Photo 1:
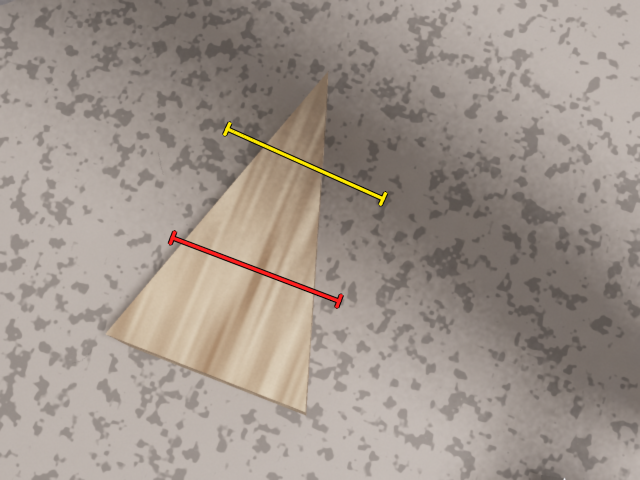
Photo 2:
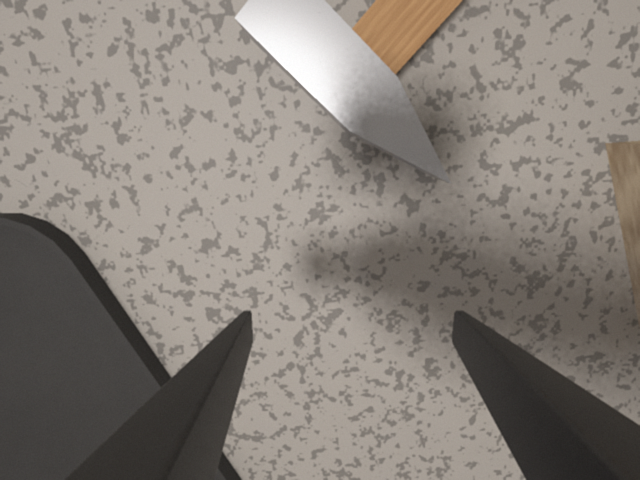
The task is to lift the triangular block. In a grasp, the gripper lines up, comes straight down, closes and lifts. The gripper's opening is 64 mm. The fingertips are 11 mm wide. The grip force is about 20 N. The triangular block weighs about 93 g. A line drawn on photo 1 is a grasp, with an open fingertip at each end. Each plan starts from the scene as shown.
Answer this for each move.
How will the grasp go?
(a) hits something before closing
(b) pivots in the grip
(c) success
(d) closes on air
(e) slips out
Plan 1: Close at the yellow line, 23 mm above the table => c
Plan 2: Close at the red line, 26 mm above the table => c
